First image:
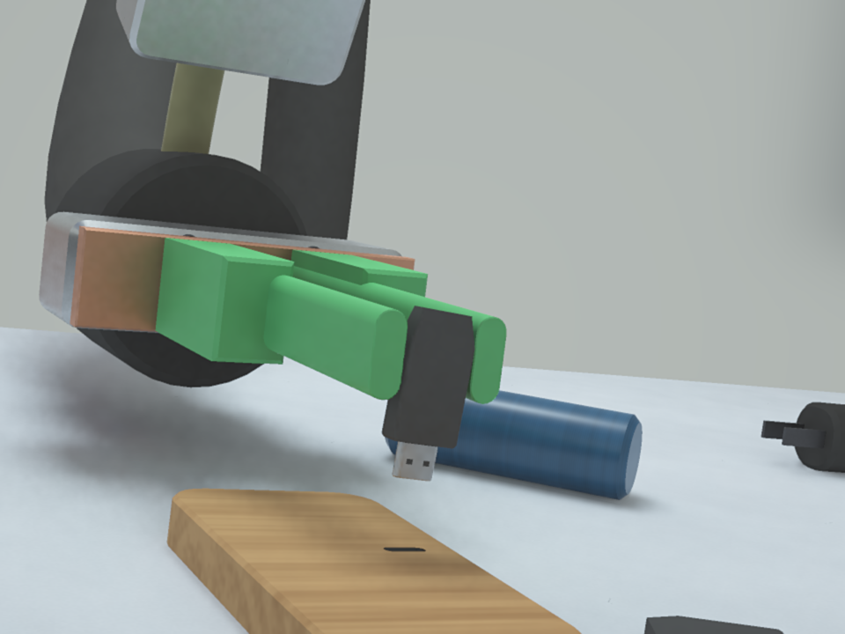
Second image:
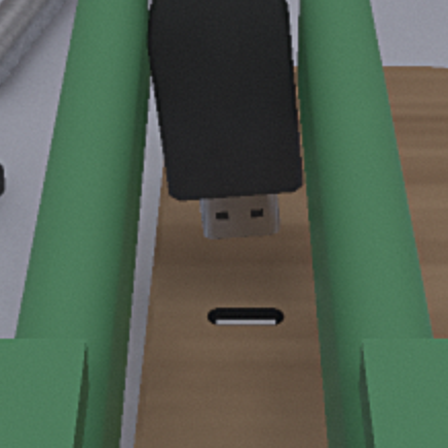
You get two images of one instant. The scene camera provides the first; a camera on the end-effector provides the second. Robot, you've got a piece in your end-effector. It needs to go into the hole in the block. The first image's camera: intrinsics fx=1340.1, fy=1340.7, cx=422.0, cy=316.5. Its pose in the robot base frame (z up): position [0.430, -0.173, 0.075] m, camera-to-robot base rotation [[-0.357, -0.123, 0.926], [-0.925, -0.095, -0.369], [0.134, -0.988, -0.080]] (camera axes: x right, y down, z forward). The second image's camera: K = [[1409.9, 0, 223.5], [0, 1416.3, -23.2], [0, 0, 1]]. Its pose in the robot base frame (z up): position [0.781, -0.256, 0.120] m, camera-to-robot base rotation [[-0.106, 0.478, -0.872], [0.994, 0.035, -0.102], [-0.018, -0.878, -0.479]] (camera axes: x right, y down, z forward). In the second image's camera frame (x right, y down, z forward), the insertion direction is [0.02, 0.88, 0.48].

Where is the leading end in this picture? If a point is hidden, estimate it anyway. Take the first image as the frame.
[411, 478]
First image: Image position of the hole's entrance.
[404, 549]
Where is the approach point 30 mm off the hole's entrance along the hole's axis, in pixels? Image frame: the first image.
[426, 393]
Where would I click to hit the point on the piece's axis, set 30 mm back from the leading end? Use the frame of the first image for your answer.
[441, 323]
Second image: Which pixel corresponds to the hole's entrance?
[245, 316]
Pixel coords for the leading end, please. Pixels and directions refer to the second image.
[242, 231]
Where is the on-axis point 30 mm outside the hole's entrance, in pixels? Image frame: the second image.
[242, 91]
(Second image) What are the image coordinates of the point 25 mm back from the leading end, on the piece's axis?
[219, 34]
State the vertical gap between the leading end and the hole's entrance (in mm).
13.4 mm
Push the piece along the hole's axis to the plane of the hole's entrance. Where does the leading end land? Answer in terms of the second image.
[243, 326]
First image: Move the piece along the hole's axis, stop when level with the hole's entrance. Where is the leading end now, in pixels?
[402, 547]
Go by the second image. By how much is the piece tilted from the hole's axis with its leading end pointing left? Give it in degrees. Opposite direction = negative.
-4.4
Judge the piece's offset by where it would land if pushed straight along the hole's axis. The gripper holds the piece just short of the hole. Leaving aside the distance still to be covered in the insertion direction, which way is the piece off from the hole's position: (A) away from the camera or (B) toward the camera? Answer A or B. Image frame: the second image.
B
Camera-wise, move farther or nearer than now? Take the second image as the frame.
Farther
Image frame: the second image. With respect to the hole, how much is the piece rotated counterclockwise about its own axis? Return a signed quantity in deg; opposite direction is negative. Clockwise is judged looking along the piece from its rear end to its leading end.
1.4
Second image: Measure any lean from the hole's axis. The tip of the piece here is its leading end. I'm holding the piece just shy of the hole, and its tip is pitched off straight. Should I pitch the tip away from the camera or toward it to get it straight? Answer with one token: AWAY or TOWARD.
TOWARD
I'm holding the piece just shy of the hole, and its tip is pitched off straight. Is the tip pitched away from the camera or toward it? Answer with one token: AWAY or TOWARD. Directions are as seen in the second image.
AWAY
